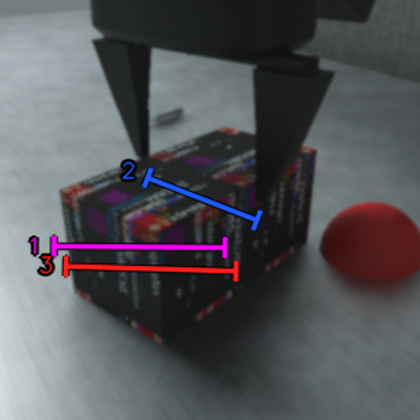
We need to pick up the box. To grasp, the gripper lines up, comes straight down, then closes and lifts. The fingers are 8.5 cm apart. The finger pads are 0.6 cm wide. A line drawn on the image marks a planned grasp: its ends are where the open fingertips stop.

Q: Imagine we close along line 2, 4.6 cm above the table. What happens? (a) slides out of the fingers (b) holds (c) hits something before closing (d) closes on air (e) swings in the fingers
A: b
